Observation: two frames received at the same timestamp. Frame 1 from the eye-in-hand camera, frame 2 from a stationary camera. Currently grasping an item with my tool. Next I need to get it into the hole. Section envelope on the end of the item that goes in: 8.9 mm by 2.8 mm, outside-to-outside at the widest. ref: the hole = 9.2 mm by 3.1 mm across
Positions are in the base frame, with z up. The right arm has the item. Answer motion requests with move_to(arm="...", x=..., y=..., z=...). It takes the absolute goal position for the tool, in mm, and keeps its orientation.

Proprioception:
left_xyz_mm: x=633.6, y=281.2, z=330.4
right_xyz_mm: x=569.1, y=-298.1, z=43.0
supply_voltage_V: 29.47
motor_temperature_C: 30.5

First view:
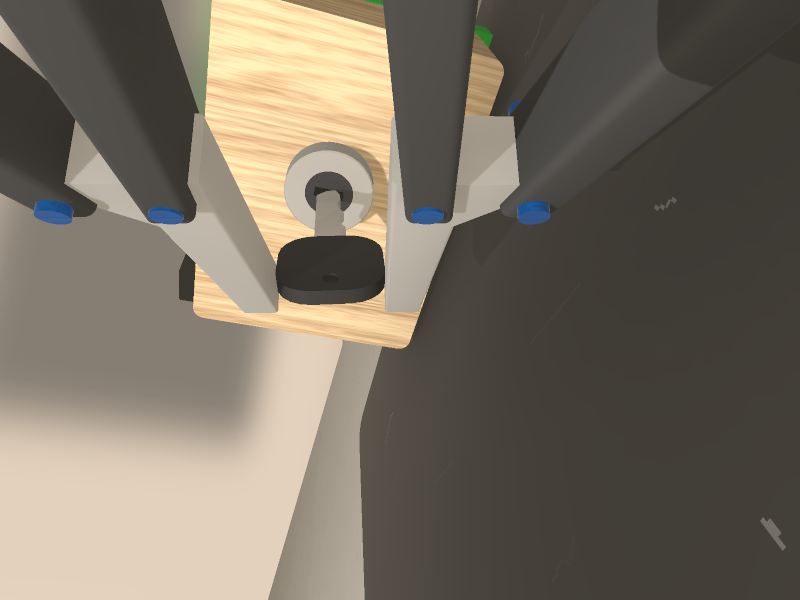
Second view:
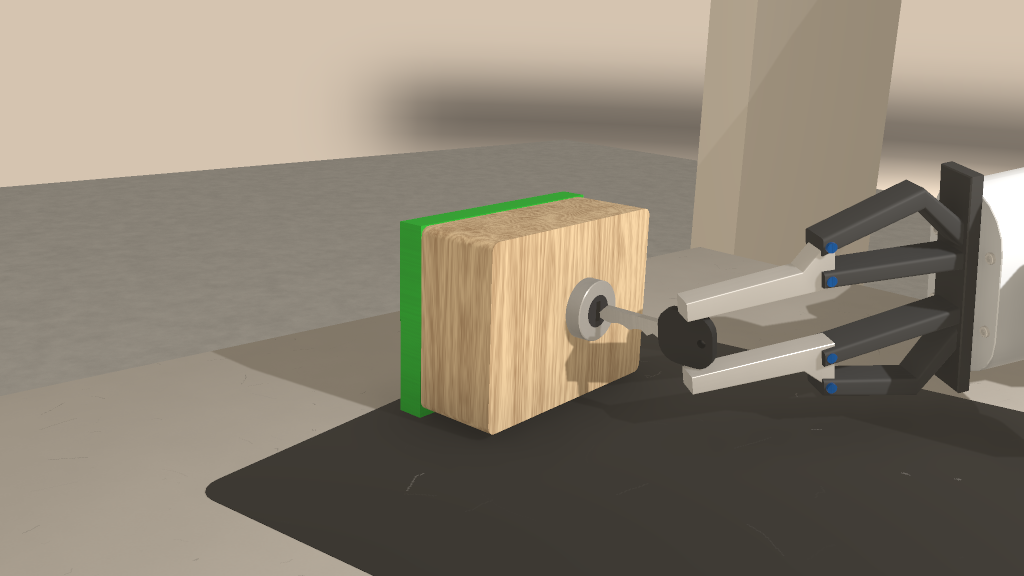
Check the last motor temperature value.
30.5 C
